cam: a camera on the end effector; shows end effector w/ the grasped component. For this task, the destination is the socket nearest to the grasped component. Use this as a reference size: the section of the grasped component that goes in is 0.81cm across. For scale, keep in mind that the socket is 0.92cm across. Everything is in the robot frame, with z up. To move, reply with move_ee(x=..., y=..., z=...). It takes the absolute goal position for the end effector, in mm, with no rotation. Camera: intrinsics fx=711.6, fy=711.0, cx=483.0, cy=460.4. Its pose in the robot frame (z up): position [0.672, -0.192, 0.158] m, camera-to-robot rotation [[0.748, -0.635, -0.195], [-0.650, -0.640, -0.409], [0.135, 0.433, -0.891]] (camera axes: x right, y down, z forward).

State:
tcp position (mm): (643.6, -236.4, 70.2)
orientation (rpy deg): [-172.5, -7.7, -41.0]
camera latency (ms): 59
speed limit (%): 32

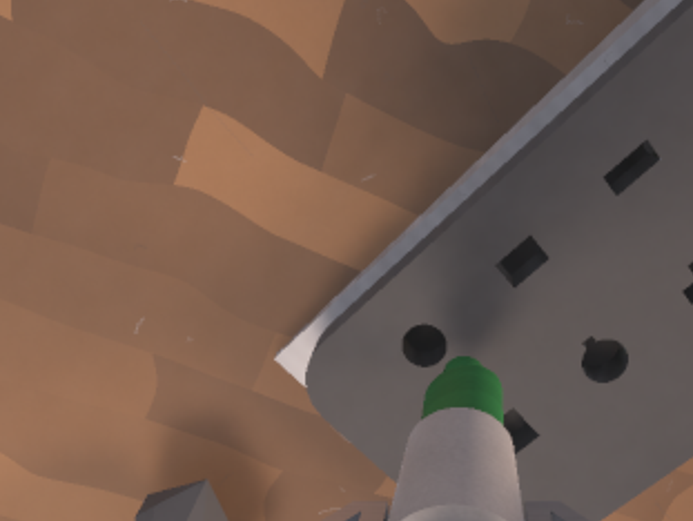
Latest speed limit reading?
32%
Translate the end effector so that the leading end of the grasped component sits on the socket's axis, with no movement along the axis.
move_ee(x=639.5, y=-229.3, z=69.7)
